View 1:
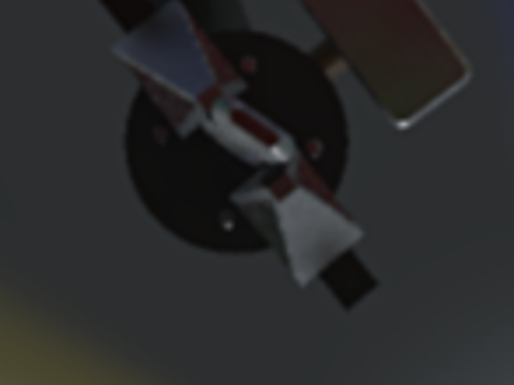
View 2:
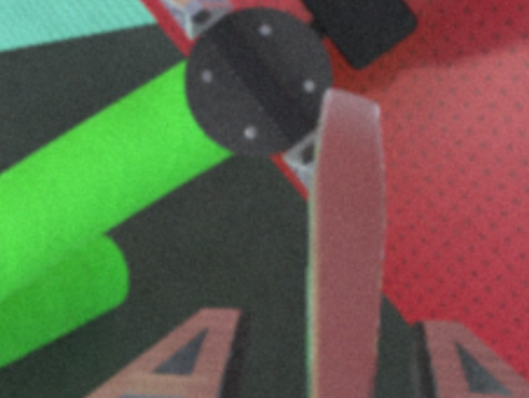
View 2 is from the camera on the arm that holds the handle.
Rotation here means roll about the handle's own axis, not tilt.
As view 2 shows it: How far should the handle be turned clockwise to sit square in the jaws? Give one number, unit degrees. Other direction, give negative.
-17
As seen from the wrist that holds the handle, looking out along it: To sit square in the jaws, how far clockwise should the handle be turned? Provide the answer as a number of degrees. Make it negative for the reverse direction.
-17
